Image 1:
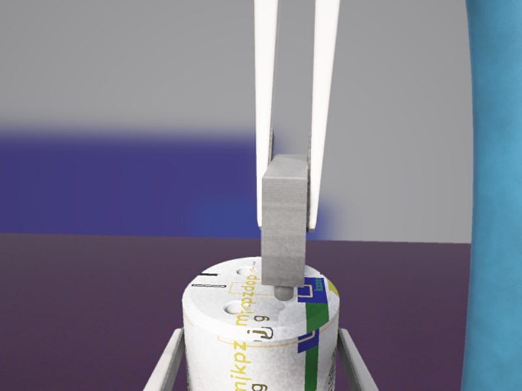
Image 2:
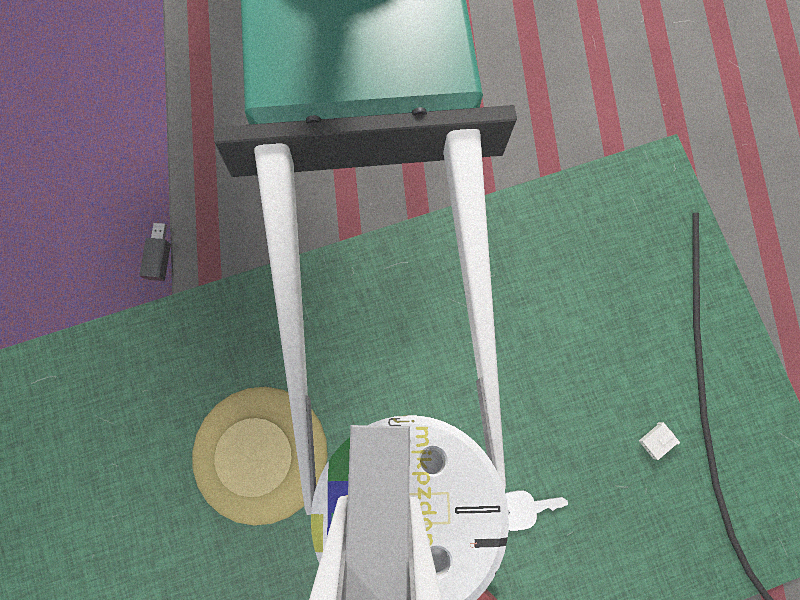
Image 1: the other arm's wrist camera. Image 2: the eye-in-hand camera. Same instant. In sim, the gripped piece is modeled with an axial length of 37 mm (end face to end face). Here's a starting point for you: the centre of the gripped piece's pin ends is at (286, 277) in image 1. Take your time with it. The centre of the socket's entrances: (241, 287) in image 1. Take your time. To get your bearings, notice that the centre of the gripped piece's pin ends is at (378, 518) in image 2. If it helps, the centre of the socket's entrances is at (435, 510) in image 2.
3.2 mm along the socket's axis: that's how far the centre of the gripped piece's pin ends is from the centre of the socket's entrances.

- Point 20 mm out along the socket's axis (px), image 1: (240, 229)
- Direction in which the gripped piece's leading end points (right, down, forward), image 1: [0.00, 0.97, 0.26]
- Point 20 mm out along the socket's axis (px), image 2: (443, 515)
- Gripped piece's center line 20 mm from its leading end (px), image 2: (378, 525)
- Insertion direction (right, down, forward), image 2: [-0.03, 0.30, 0.95]
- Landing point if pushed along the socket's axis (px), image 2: (378, 518)
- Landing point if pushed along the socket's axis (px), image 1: (286, 287)
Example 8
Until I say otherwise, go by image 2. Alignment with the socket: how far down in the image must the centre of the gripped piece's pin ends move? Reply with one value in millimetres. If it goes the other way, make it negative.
-1.8
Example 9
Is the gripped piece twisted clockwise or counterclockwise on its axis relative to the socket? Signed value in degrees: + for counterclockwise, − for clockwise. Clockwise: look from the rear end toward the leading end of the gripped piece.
-2
